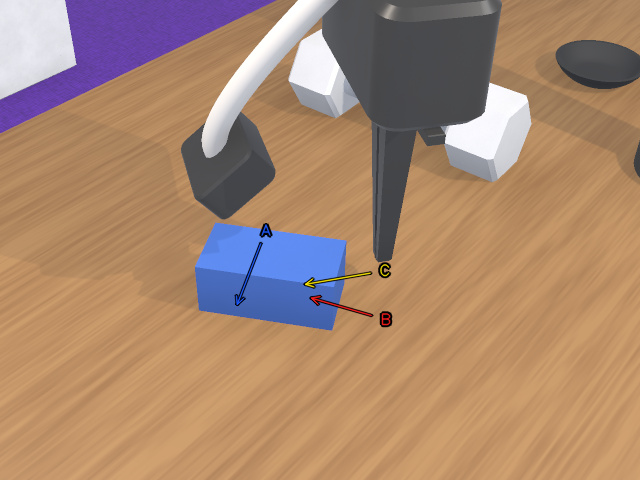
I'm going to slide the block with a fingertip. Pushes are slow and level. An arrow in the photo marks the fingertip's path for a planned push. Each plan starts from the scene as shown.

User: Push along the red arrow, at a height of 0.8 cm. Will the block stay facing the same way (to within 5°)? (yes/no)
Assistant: yes

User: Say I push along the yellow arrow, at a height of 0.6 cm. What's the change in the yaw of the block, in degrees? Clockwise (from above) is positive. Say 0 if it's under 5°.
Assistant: 0
